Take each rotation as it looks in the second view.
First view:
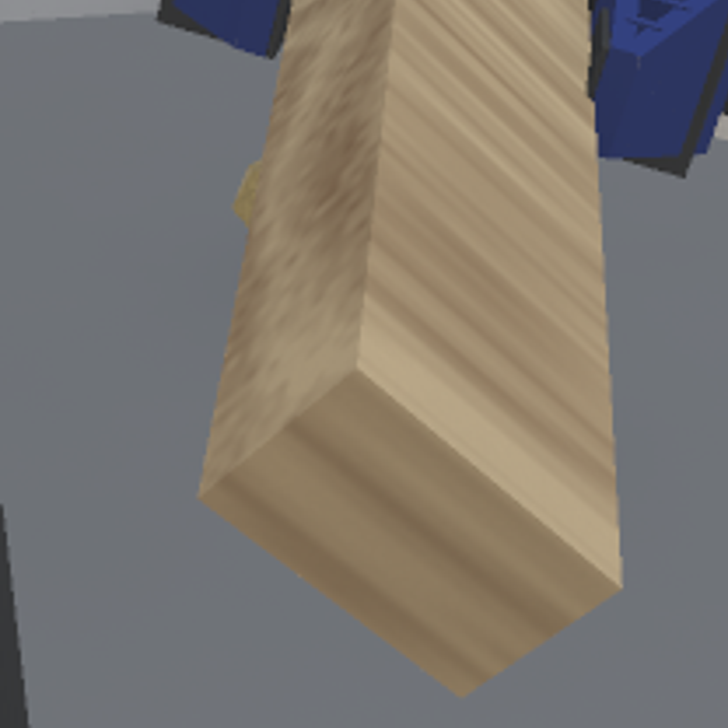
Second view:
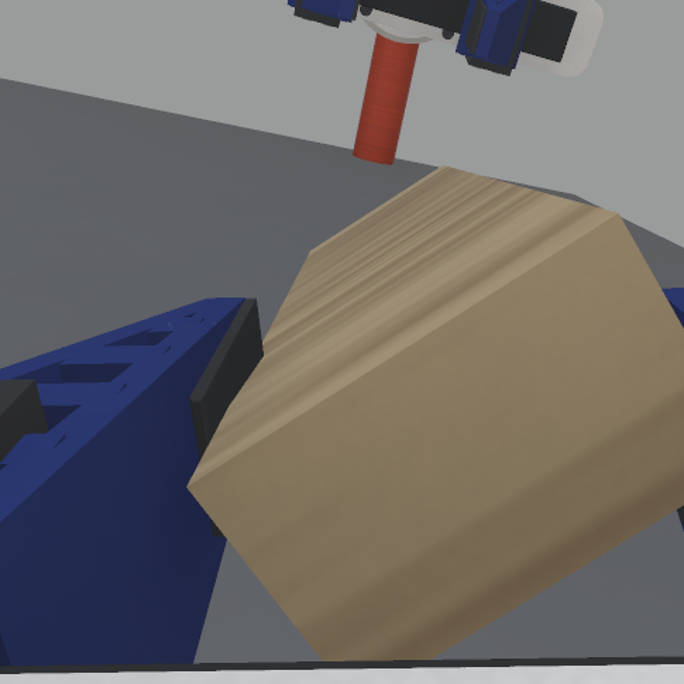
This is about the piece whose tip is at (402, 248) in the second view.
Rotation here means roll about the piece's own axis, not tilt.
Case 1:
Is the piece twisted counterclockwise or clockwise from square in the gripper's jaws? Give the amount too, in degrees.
counterclockwise, 31 deg
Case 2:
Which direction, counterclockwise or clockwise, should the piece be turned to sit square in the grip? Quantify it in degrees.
clockwise, 31 deg
